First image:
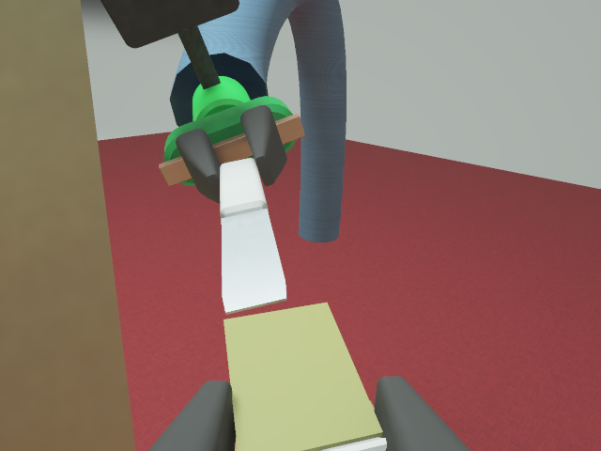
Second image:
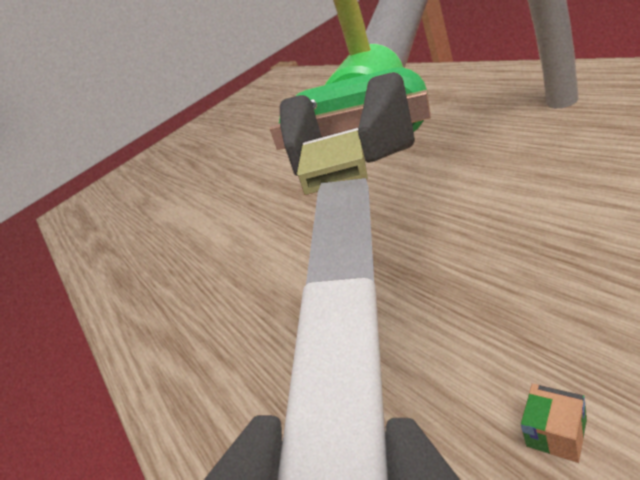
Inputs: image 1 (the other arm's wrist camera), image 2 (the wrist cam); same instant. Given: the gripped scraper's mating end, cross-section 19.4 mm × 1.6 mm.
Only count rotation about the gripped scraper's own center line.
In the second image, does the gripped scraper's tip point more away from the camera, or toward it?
Away

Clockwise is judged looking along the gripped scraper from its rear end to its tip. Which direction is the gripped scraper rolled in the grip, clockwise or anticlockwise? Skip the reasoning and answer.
Anticlockwise
